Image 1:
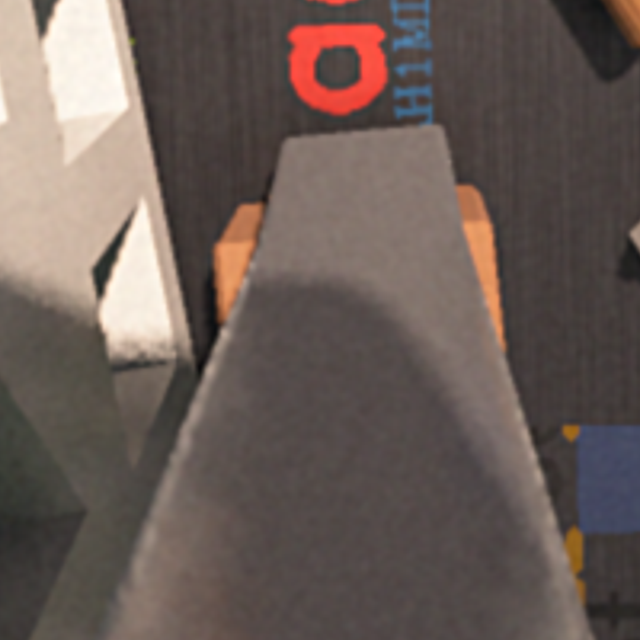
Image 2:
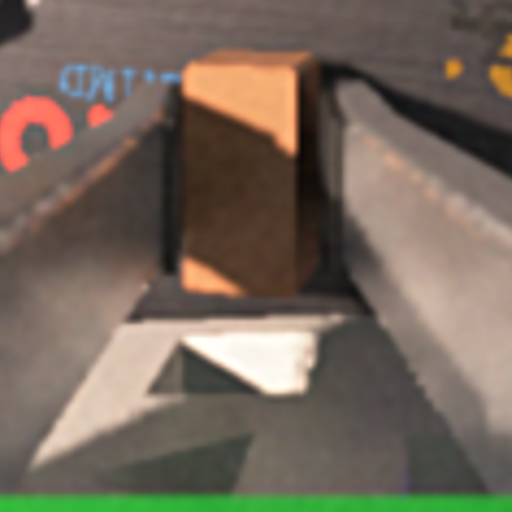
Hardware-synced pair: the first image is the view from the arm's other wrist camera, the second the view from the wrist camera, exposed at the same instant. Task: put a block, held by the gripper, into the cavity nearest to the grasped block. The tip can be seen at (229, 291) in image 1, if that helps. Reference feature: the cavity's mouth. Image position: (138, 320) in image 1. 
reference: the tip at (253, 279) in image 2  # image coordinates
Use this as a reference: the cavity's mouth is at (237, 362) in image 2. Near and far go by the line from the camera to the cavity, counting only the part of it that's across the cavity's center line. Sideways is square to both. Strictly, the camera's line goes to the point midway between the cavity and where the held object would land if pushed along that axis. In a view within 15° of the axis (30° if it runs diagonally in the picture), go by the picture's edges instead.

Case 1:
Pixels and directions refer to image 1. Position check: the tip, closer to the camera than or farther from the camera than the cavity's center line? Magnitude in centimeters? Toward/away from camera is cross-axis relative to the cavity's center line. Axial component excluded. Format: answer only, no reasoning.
0.7 cm farther
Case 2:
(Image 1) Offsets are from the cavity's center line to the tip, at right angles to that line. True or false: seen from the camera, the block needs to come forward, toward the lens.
True
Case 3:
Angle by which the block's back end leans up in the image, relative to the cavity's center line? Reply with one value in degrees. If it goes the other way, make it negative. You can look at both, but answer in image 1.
-4.8
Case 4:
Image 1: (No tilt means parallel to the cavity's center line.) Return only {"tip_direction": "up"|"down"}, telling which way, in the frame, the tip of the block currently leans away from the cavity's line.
{"tip_direction": "up"}
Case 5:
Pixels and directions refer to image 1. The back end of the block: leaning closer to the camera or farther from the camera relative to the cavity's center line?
farther
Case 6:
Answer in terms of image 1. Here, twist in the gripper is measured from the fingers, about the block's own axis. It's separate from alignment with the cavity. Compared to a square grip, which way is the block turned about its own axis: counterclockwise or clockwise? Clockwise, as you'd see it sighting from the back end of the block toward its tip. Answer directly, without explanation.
clockwise
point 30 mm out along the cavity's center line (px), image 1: (431, 268)
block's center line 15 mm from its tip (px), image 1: (368, 279)
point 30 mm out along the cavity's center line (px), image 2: (215, 118)
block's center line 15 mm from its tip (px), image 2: (253, 162)
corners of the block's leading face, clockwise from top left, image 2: (219, 260), (312, 268), (291, 299), (191, 291)
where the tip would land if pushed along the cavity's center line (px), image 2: (259, 341)
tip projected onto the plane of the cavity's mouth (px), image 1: (157, 304)
